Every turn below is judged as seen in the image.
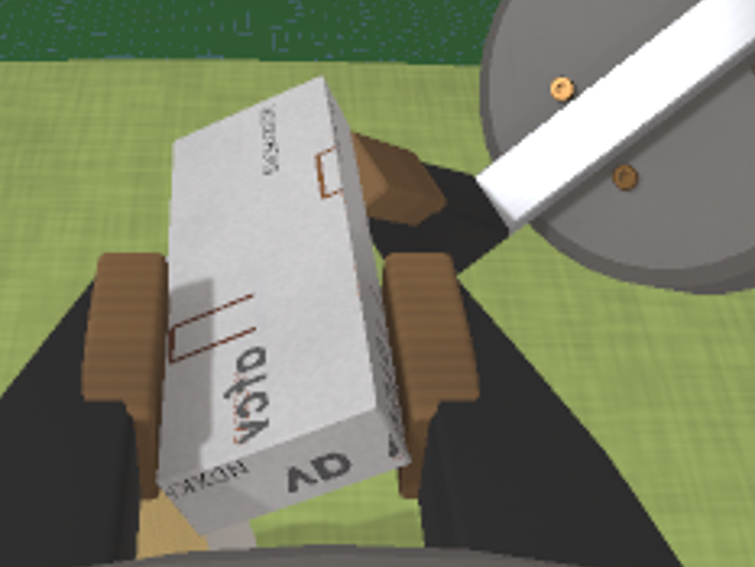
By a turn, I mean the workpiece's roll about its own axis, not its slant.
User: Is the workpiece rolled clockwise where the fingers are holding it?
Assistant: No
